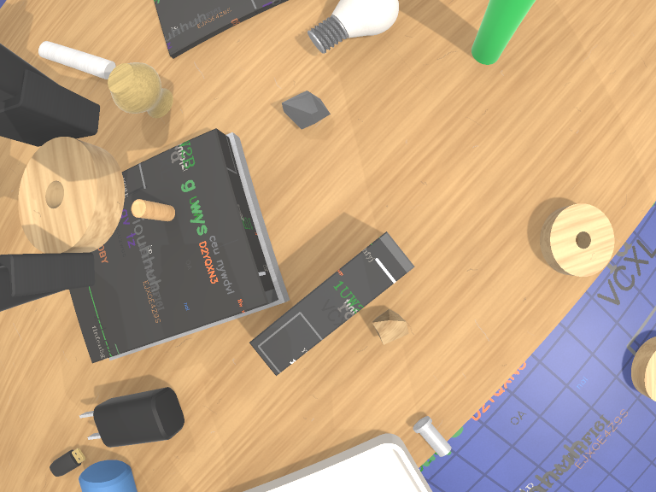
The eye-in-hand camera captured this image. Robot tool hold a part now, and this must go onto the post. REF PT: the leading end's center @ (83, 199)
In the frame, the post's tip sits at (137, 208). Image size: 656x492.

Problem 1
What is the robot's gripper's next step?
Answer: It's lined up and straight, so push it straight on.

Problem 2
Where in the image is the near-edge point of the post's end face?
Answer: (143, 209)

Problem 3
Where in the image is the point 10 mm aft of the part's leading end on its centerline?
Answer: (63, 196)

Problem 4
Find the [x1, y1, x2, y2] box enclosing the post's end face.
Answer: [131, 200, 143, 215]

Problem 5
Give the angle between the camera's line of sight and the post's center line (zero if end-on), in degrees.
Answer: 33°

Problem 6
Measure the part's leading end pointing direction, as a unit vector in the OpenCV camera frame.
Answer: [-0.01, -0.03, 1.00]

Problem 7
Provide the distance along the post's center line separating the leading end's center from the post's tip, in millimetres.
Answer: 33.4 mm

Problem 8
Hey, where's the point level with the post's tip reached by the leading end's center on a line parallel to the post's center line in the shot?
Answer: (137, 208)
